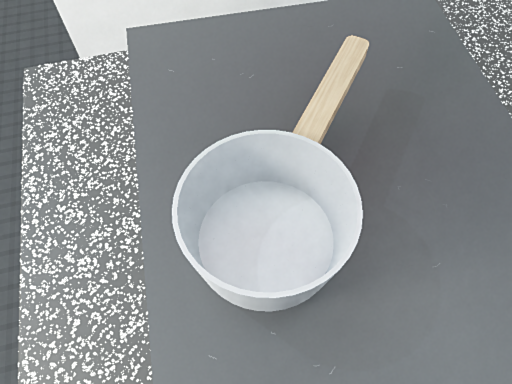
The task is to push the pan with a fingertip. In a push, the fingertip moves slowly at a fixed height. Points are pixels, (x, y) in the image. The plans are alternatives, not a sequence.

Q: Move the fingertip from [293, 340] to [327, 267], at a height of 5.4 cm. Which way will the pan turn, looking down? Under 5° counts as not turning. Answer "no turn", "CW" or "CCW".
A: CCW

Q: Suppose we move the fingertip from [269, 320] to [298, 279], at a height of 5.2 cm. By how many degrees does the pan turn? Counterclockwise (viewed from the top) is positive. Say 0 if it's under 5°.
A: 12

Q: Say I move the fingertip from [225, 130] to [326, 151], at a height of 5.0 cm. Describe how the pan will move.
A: It slides, and turns clockwise by about 20° (seen from above).
